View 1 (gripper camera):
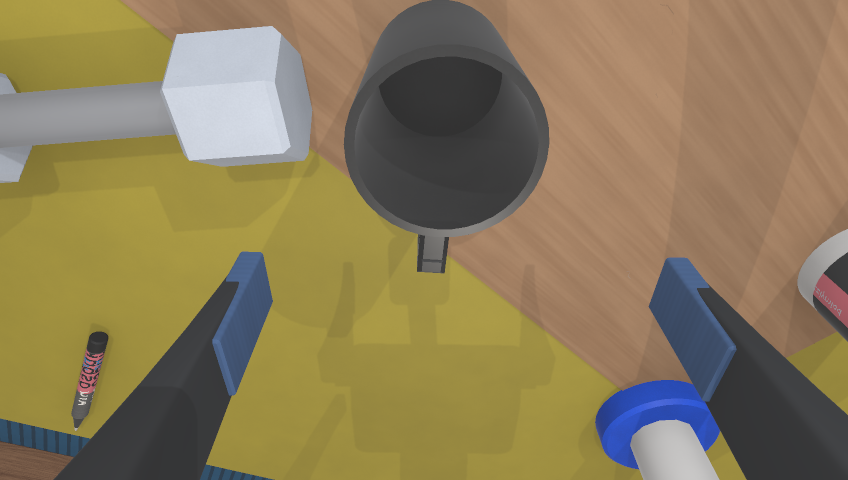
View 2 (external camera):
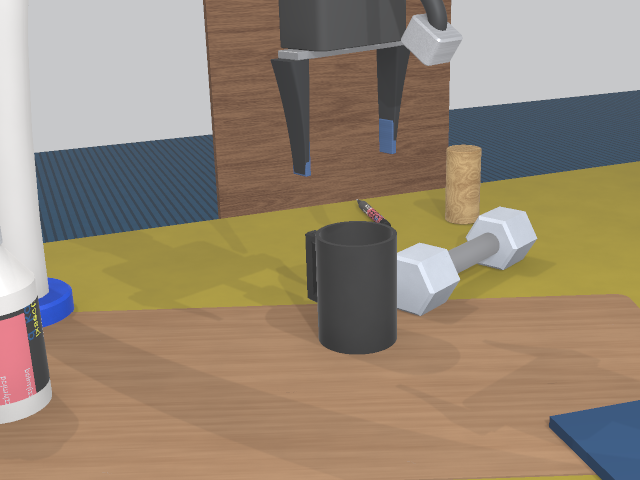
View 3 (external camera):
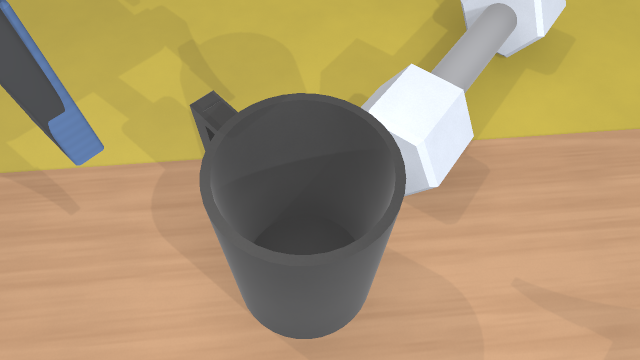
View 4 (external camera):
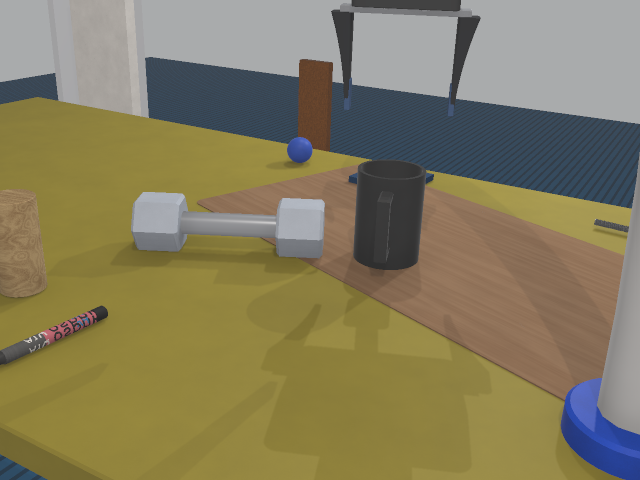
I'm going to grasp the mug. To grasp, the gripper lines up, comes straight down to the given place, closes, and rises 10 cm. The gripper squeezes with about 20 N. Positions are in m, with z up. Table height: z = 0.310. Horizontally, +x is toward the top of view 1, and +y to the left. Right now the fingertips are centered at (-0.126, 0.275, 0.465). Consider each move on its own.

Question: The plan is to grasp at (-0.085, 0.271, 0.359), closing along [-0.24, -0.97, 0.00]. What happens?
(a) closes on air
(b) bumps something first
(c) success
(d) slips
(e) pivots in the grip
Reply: d

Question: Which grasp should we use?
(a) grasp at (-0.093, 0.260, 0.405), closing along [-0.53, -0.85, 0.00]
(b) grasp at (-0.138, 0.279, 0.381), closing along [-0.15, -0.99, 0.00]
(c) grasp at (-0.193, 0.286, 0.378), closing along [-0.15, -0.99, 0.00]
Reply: (b)

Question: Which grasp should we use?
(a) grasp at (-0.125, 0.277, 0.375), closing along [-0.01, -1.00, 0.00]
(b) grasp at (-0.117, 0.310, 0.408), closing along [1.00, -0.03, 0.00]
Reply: (a)

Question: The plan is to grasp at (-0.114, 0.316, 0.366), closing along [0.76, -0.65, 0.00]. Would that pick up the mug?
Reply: No.

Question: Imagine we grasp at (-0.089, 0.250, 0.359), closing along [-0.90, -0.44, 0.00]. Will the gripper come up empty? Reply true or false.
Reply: true

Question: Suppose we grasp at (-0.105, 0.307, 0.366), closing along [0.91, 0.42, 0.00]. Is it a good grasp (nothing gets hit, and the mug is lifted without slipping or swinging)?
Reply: No
